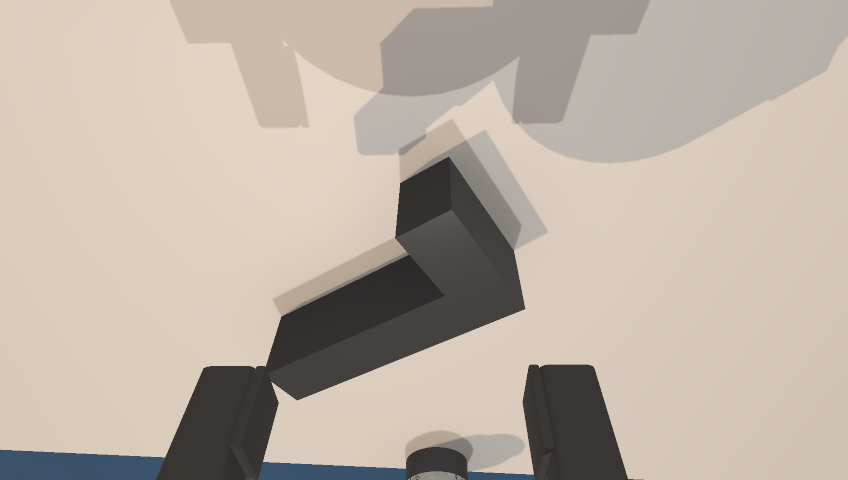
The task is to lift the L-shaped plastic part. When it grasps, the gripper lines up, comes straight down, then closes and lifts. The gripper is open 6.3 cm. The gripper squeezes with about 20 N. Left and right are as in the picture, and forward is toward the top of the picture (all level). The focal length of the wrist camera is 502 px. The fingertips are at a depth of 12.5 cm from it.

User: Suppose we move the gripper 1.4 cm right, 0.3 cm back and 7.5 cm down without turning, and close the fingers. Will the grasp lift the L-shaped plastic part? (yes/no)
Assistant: yes

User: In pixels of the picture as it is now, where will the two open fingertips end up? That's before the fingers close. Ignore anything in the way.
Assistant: (362, 217) and (533, 215)
